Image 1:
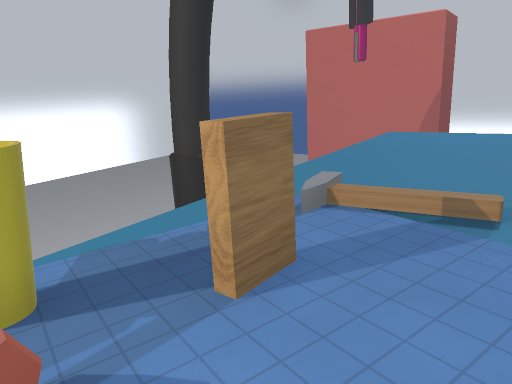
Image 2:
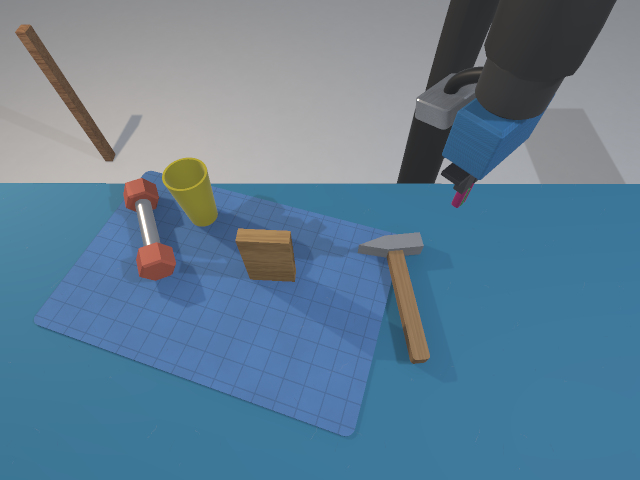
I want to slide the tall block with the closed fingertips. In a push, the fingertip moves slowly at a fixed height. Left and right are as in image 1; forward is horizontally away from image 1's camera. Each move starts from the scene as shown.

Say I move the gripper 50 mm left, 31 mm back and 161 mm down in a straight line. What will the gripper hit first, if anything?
The hammer

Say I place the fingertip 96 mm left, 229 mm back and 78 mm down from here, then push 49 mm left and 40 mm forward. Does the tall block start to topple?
Yes.
